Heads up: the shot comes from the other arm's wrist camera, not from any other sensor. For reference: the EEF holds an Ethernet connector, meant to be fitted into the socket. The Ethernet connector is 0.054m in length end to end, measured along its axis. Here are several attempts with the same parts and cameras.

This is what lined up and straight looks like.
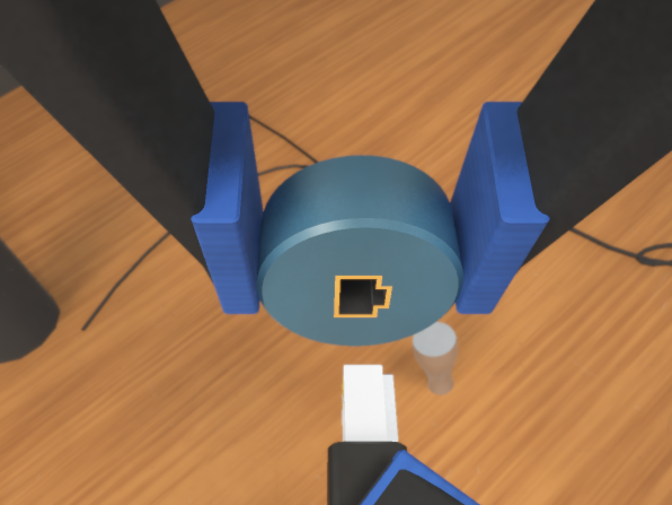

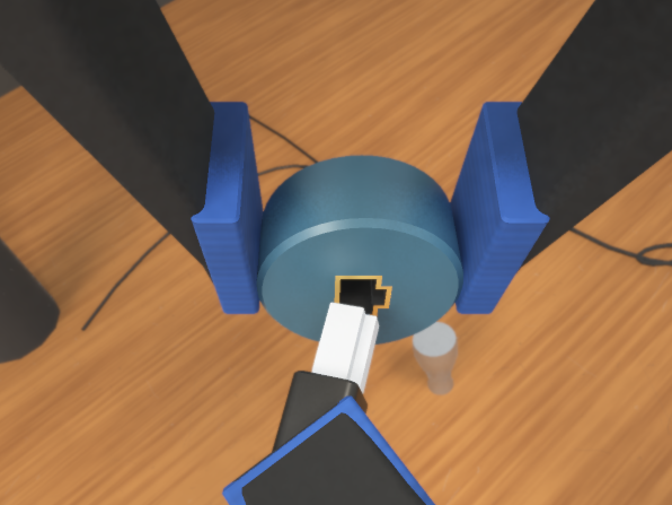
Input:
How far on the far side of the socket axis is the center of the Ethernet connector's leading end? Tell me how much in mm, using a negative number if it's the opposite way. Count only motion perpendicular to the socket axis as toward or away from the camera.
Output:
2.3
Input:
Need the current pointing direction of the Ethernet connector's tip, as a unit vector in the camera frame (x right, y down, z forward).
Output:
[0.25, -0.90, 0.35]

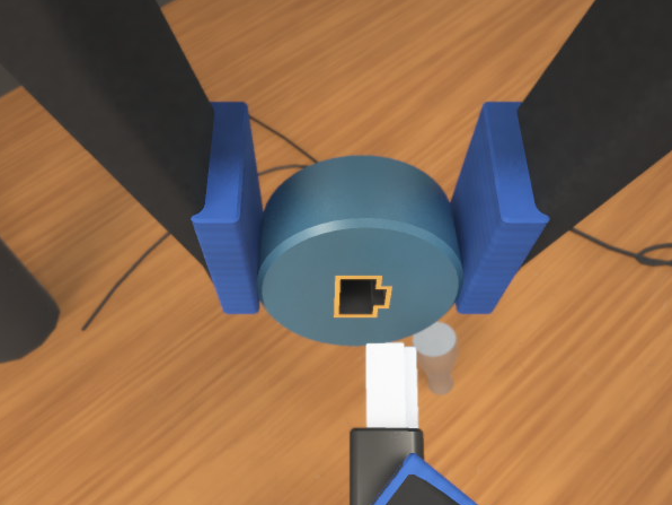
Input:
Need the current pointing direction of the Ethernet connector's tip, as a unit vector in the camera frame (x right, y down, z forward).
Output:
[0.02, -0.96, 0.29]

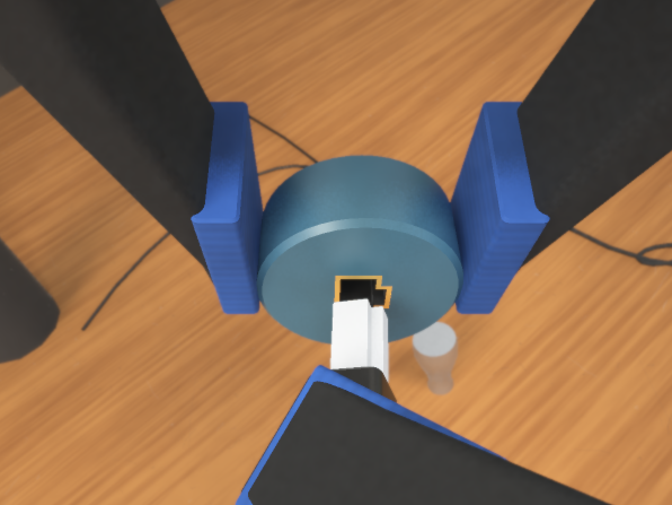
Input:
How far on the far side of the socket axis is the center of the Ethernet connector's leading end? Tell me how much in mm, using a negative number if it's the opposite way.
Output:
0.0
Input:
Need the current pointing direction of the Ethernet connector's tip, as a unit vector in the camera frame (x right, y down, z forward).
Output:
[0.05, -0.86, 0.51]

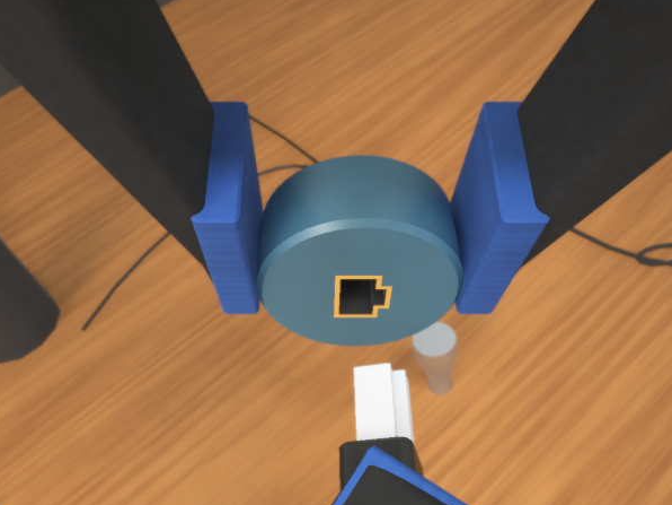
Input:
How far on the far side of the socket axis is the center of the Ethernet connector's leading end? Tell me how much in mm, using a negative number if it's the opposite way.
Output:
4.8
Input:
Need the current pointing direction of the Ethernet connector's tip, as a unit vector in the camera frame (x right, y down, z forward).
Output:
[0.00, -0.83, 0.56]

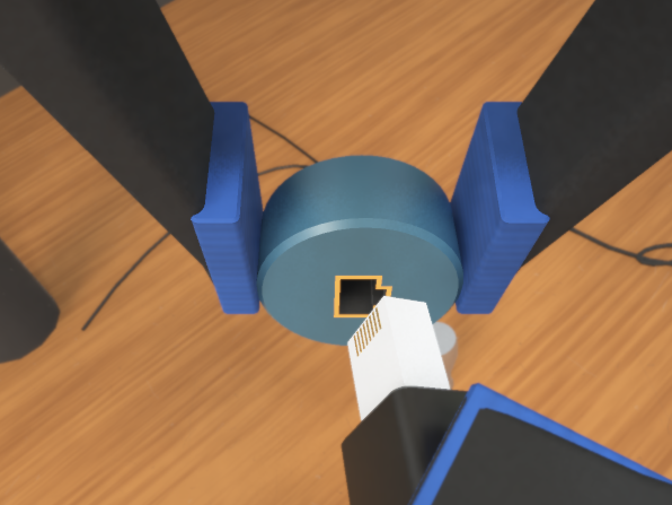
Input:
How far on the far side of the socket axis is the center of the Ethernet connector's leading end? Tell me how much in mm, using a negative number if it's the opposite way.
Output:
-24.8
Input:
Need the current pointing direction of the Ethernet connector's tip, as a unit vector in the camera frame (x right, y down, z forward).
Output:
[-0.12, -0.80, 0.59]

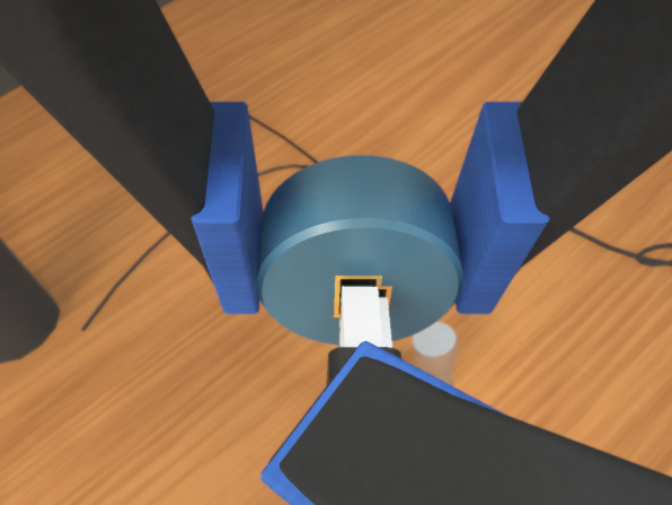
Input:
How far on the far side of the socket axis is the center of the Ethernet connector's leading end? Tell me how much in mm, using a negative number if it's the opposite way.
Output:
-1.7
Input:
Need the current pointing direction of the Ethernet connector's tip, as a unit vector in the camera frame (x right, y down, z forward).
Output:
[-0.01, -0.80, 0.60]
